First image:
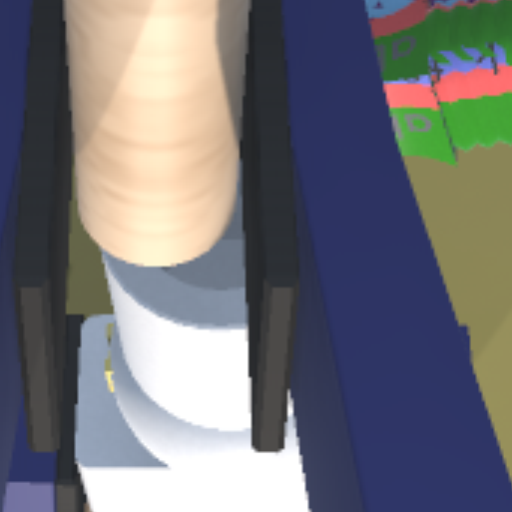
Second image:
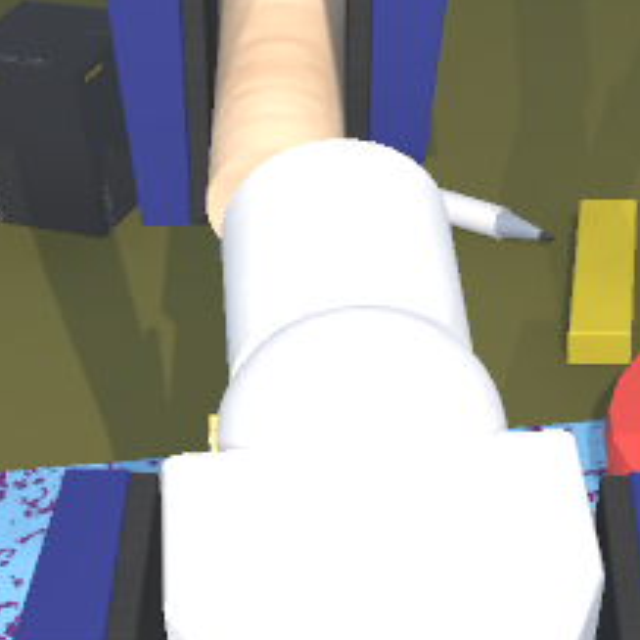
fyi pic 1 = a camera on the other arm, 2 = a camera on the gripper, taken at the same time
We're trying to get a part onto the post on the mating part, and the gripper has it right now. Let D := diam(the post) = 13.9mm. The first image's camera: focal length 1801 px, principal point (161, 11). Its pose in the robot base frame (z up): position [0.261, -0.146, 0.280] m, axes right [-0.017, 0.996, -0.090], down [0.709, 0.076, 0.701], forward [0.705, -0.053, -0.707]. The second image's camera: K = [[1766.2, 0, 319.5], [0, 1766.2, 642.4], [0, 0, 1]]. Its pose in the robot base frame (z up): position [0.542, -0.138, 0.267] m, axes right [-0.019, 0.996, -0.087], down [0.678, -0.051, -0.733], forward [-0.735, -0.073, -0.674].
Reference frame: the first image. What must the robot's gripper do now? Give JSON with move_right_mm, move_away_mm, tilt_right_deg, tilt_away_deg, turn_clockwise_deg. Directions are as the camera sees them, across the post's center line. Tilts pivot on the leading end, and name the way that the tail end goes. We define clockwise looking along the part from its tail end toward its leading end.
{"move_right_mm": -5.8, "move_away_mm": -0.5, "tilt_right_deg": -4, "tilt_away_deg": -1, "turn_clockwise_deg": 0}
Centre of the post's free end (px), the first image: (156, 196)
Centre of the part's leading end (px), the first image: (222, 214)
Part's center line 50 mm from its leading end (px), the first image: (243, 435)
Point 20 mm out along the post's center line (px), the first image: (156, 303)
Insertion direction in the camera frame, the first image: [0.00, -0.60, -0.80]
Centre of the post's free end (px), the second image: (276, 207)
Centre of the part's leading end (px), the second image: (334, 233)
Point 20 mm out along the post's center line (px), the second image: (271, 341)
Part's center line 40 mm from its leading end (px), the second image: (371, 536)
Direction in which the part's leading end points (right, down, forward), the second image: [-0.07, -0.79, 0.61]
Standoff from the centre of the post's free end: 3.6 mm
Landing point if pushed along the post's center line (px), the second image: (334, 210)
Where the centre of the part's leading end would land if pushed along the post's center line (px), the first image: (223, 193)
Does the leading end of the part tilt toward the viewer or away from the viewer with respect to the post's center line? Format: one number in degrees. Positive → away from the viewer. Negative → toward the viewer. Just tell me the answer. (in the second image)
-1
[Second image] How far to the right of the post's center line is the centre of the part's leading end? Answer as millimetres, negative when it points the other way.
+5.9
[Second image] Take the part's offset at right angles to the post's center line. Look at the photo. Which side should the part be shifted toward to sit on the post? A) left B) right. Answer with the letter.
A
